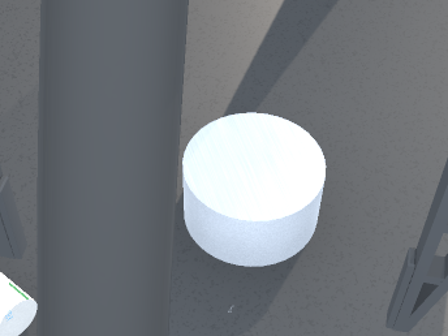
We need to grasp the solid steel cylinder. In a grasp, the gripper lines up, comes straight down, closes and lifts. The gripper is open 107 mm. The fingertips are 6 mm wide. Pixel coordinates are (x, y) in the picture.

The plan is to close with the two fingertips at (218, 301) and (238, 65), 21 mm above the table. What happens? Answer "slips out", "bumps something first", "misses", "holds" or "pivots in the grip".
holds
